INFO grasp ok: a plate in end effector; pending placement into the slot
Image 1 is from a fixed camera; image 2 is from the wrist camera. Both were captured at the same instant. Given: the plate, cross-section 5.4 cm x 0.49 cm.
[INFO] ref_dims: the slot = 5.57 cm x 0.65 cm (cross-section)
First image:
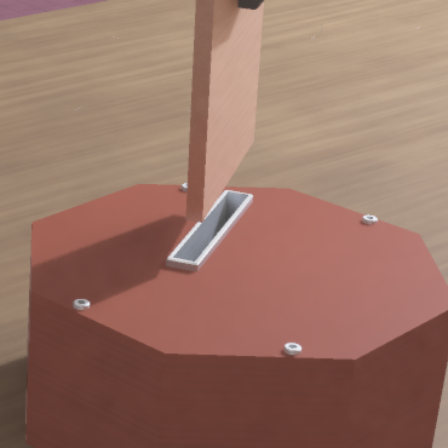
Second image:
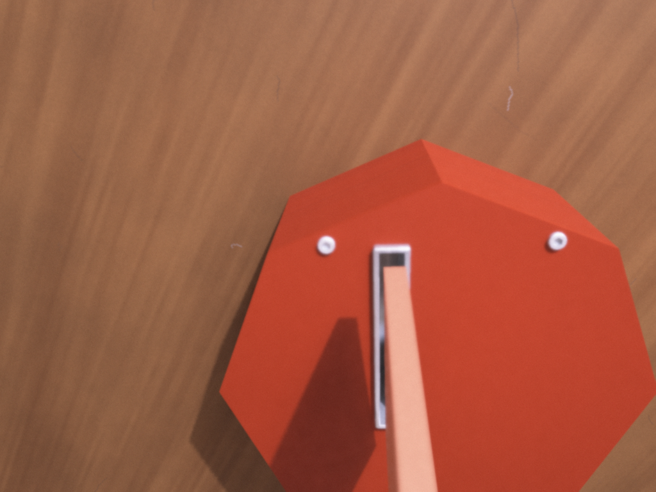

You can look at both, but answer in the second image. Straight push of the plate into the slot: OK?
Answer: No. Tilt the plate's back end 7° toward the viewer, pivoting on its leading end. Shift the plate 5.2 mm away from the viewer. Then push it straight in.
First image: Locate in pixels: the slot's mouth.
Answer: x=212, y=224
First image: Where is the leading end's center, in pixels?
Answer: x=221, y=179
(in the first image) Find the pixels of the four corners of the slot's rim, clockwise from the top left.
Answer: x=227, y=191, x=248, y=194, x=194, y=261, x=172, y=257
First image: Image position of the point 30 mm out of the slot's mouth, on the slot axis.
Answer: x=221, y=128
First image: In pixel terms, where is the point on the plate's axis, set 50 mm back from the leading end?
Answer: x=230, y=18
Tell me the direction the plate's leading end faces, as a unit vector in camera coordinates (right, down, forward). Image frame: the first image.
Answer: [0.03, 0.82, 0.57]
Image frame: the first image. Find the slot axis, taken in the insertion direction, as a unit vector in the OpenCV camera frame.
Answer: [-0.02, 0.88, 0.47]
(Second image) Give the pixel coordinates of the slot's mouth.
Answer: x=391, y=346
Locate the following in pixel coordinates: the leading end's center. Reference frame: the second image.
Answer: x=394, y=358
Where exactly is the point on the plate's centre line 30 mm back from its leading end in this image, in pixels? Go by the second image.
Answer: x=403, y=464
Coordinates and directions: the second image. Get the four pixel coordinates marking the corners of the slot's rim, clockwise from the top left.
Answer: x=378, y=253, x=405, y=253, x=402, y=425, x=380, y=425
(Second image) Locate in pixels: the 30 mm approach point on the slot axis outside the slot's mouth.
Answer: x=399, y=425
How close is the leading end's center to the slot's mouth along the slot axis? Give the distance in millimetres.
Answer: 12.5 mm
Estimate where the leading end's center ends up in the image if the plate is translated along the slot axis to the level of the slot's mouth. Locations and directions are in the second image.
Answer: x=391, y=330
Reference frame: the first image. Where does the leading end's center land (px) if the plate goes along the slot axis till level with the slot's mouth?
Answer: x=217, y=218
